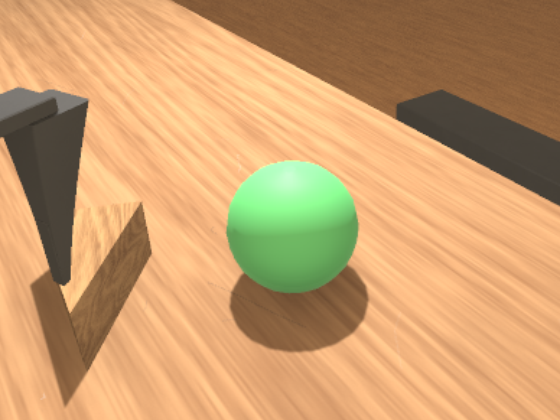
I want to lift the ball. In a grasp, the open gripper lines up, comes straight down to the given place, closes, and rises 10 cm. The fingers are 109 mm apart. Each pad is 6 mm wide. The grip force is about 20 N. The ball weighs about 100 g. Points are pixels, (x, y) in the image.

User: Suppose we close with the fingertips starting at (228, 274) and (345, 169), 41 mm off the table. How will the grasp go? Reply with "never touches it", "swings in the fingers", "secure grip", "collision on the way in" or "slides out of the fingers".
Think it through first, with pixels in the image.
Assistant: Way in: clear.
The fingers overlap it by 27 mm from their tips.
Width at the pads: 65 mm
Once gripped, the pads press on it about 10° from head-on.
Weight: about 100 g
Center of mass: (292, 226), 2 mm horizontally from the middle of where it's gripped
The pads can hold that.
Answer: secure grip
